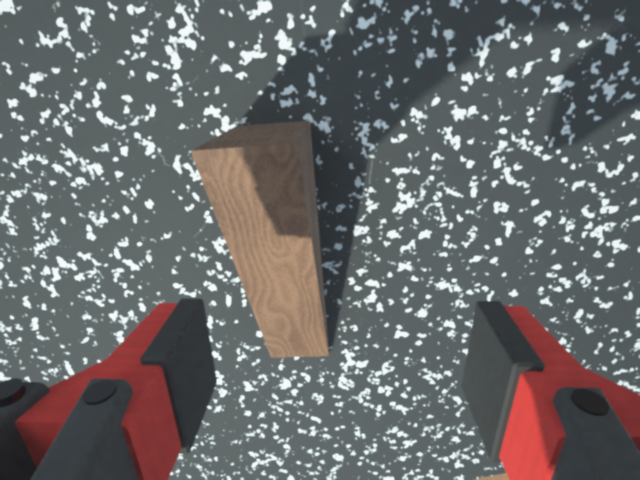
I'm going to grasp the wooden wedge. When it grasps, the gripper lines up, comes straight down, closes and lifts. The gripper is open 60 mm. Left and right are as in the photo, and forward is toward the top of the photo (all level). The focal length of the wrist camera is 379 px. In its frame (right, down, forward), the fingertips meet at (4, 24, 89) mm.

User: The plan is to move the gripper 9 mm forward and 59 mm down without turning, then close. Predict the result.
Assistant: A finger hits the wooden wedge on the way in.

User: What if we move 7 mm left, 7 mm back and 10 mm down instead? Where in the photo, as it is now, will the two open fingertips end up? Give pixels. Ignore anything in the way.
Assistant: (201, 338) and (426, 341)

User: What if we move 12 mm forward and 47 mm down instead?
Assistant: (249, 222) and (429, 222)
